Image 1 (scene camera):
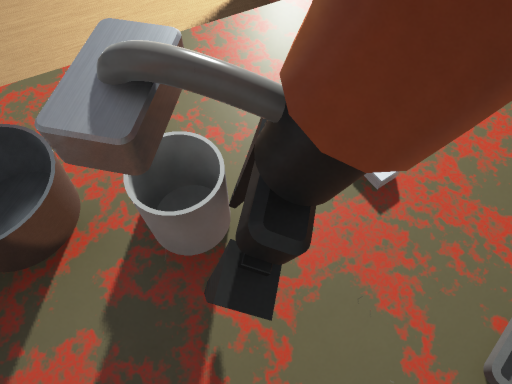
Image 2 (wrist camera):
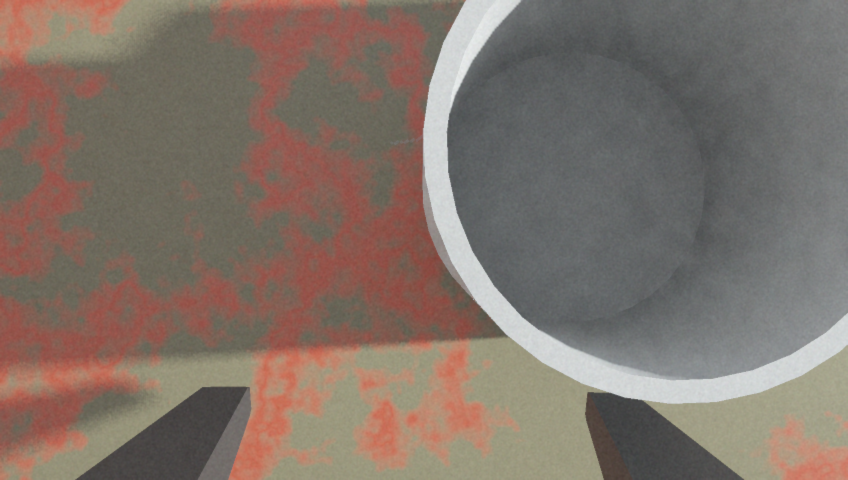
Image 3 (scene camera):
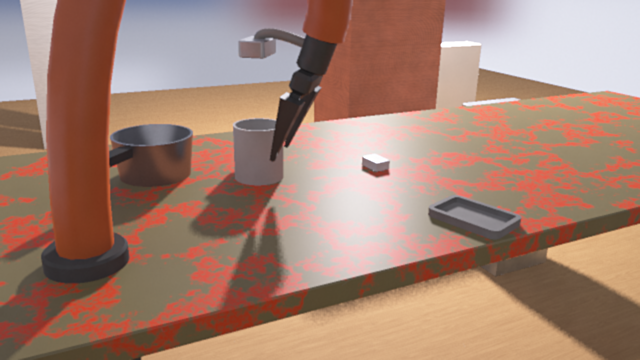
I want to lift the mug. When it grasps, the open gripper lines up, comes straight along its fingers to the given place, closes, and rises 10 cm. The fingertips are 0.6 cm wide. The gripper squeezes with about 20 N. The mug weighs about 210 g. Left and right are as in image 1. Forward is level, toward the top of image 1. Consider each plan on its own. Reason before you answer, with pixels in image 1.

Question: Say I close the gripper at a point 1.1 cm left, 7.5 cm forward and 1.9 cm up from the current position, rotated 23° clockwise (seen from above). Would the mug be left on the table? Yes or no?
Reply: Open fingertips: [185, 178] and [234, 127]
Their height above the table: 7.4 cm
Way in: clear.
The fingers overlap it by 1.4 cm from their tips.
Width at the pads: 0.5 cm
Once gripped, the pads press on it about 10° from head-on.
Weight: about 210 g
Center of mass: [181, 195]
The pads can hold that.
Answer: No

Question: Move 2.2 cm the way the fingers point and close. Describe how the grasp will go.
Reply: Open fingertips: [204, 288] and [224, 216]
Their height above the table: 3.4 cm
Way in: a finger hits the mug at [226, 206].
Answer: A finger hits the mug on the way in.

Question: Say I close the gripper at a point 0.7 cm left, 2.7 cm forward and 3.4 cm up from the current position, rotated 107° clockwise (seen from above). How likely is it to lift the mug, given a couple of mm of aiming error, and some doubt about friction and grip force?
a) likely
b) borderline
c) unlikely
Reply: Open fingertips: [174, 174] and [248, 211]
Their height above the table: 8.9 cm
Way in: clear.
Between the pads: nothing. They close 0.2 cm short of it.
Answer: c
